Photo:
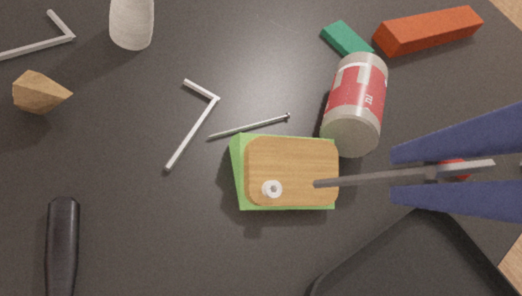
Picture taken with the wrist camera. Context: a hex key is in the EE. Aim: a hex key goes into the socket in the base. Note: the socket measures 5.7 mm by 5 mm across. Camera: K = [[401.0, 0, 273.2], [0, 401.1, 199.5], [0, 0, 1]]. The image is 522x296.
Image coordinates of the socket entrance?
[274, 189]
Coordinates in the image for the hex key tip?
[316, 184]
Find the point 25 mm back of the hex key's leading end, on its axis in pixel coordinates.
[343, 181]
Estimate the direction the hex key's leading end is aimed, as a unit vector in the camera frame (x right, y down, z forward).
[-0.43, 0.02, 0.90]
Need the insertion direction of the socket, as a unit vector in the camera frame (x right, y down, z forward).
[-0.40, 0.01, 0.92]
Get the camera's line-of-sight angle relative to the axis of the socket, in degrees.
24
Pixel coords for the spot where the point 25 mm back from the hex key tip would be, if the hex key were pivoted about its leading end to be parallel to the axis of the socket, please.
[342, 181]
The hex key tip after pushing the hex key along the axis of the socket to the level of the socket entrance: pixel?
[269, 188]
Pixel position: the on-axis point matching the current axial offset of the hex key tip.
[321, 185]
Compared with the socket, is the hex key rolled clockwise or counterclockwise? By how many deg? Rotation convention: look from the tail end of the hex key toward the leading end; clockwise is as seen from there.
Unclear from this view: somewhere between 7° clockwise and 26° counterclockwise. A closer look or another angle would help.
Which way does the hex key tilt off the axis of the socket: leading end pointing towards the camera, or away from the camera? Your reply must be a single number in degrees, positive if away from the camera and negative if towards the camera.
-2
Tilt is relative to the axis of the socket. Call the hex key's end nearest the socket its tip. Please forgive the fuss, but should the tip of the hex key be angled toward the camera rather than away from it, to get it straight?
No
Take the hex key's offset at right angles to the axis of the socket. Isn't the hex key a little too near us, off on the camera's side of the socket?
Yes
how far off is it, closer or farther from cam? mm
closer, 3.2 mm
